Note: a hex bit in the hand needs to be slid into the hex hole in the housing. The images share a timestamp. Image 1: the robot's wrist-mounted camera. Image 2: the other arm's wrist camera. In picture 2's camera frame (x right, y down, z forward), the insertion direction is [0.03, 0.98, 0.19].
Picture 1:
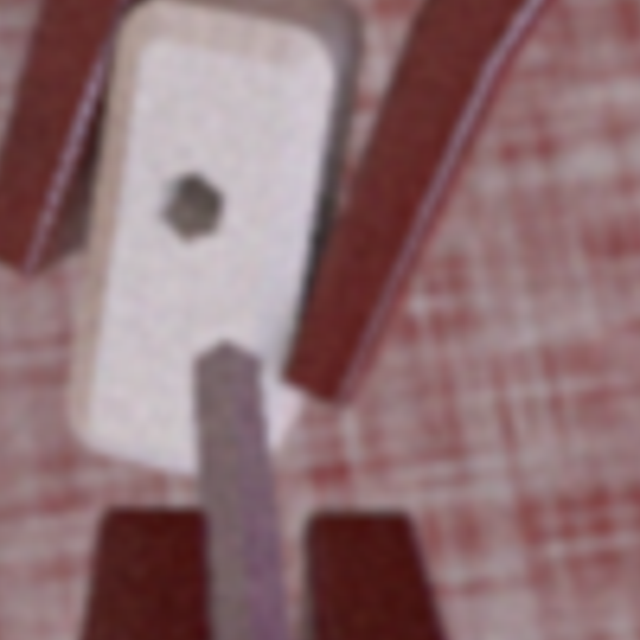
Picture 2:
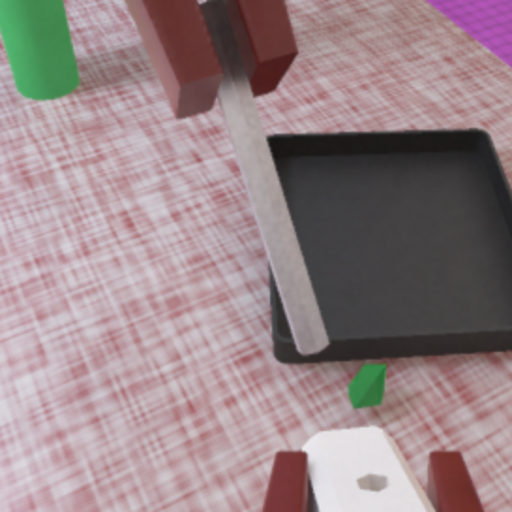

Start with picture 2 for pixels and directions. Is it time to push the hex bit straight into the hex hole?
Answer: Not yet. Swing the hex bit's rear end 15 degrees right, pivoting on its tip. Roll it 7 degrees clockwise, as seen from its rear end. Shift the hex bit 7.8 mm right and 2.0 mm toward the camera. Then slide it straight in.
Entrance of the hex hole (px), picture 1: (191, 206)
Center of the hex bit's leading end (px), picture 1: (226, 372)
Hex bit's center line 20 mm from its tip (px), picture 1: (238, 529)
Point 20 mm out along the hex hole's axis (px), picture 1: (113, 300)
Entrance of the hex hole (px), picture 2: (373, 482)
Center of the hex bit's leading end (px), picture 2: (313, 348)
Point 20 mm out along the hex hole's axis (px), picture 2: (371, 344)
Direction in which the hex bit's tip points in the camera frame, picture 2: [0.28, 0.94, 0.21]
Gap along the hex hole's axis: 19.0 mm
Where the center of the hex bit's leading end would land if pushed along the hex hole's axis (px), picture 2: (318, 476)
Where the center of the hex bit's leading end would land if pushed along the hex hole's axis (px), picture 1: (287, 275)
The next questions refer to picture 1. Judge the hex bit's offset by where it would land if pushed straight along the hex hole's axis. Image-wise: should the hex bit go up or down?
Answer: Up
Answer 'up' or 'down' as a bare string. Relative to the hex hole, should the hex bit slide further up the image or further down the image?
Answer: up
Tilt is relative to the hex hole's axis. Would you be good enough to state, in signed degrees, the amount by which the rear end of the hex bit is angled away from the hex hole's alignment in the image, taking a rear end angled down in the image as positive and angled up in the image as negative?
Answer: +3°
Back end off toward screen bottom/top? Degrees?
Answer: Toward screen bottom, 3°
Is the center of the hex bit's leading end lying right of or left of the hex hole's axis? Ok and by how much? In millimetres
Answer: Right, 6.8 mm
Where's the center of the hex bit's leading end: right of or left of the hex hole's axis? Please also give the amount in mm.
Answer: Right, 6.8 mm
